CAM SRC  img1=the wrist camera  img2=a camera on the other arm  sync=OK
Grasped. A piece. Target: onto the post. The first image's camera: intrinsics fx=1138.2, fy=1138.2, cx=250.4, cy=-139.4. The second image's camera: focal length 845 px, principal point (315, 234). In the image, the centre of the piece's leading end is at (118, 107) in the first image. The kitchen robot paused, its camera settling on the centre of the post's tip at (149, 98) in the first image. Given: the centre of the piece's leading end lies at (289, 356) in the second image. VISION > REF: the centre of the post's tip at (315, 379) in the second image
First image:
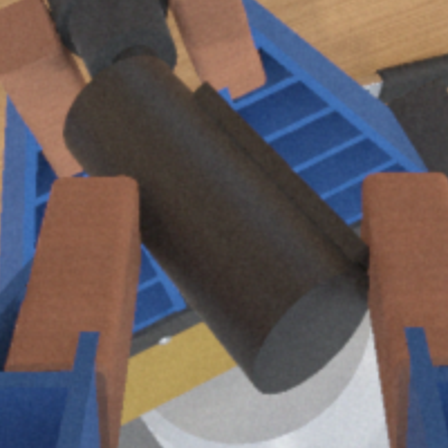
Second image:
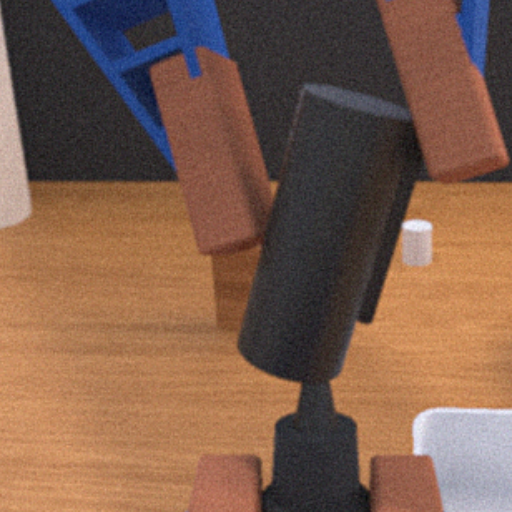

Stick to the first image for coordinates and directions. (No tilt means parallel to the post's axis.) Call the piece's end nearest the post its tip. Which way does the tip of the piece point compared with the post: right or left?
Left
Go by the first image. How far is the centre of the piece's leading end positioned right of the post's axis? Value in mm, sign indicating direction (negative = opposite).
-4.4
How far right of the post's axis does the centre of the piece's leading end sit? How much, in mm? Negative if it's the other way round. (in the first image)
-4.4
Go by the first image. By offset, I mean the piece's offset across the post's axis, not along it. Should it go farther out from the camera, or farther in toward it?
Farther out from the camera, 3.3 mm.
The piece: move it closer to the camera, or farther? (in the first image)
Farther
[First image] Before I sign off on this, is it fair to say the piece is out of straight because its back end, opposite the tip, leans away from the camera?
Yes
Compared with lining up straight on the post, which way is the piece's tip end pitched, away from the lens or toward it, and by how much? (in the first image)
Toward the lens, 7°
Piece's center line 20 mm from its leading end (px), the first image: (200, 202)
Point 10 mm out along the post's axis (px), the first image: (169, 146)
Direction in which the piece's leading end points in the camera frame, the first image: [-0.60, -0.46, 0.66]
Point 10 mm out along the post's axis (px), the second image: (315, 317)
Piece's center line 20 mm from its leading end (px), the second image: (321, 242)
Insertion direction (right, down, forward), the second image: [0.00, 0.98, 0.18]
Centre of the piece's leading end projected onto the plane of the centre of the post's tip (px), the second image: (289, 371)
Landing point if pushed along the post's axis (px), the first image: (113, 95)
